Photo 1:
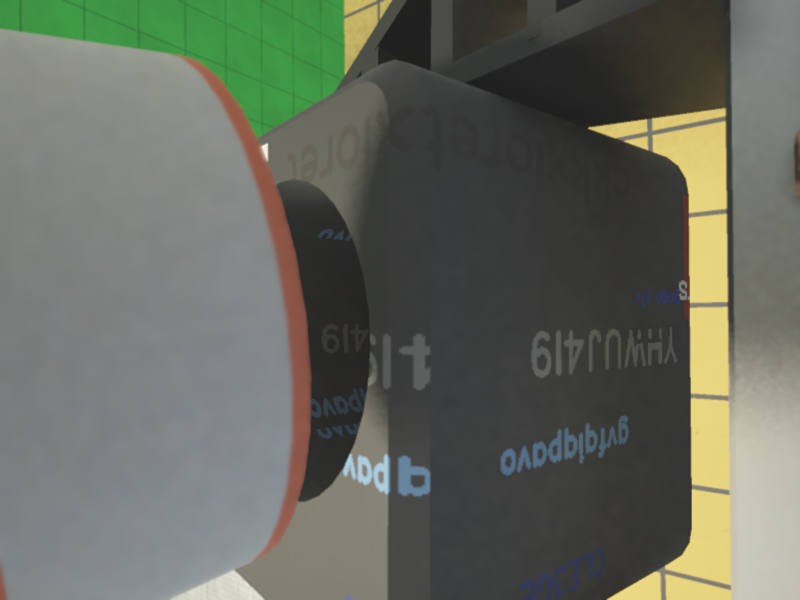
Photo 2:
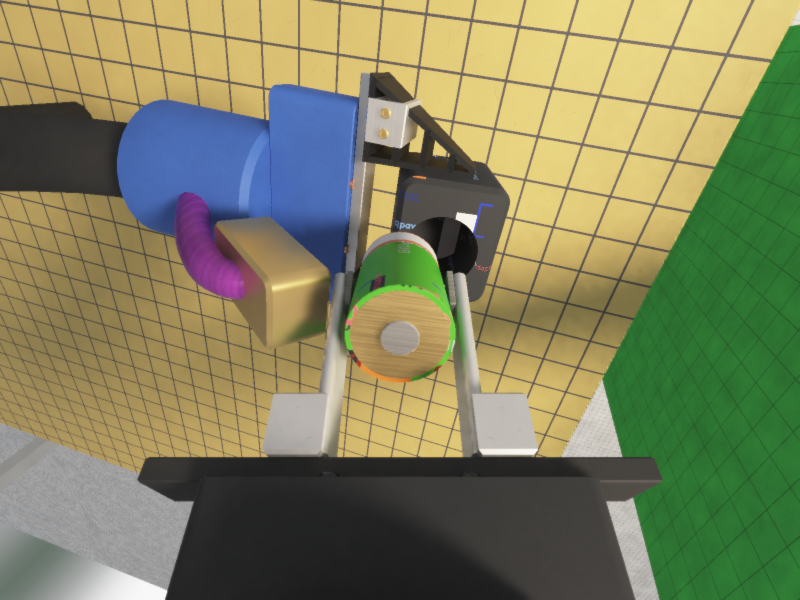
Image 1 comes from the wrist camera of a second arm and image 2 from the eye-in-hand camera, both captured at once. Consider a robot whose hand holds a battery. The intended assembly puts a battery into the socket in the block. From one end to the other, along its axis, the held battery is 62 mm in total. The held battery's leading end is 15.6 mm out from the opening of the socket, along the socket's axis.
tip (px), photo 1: (191, 314)
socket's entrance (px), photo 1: (279, 338)
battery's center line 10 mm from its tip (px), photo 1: (17, 339)
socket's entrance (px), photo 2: (439, 253)
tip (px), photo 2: (399, 268)
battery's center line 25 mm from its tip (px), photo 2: (399, 290)
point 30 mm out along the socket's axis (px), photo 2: (445, 285)
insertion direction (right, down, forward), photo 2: [0.00, -0.53, 0.85]
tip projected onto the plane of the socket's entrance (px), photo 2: (400, 253)
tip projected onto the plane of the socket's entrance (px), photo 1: (374, 314)
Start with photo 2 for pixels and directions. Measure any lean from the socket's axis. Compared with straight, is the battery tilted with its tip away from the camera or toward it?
It's tilted with its tip away from the camera.
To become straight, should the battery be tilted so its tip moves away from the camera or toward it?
It should be tilted so its tip moves toward the camera.
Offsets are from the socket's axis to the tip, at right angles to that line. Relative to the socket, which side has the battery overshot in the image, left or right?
Left
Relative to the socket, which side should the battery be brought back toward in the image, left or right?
Right
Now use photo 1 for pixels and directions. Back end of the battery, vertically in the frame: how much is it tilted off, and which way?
8°, down
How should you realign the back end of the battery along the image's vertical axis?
Tilt it up
